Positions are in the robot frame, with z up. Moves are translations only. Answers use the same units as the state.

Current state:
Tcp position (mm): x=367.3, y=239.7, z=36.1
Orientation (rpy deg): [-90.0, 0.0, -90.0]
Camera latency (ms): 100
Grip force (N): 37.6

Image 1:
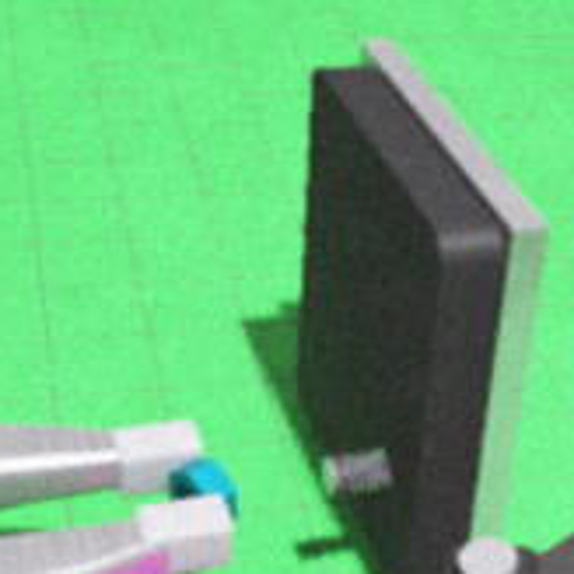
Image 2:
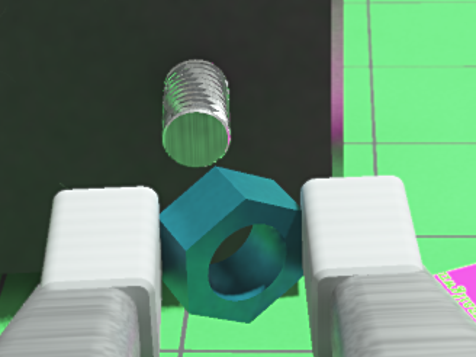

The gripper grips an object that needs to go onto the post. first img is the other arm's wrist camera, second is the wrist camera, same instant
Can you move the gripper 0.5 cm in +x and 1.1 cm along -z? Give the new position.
x=372.3, y=239.7, z=25.1
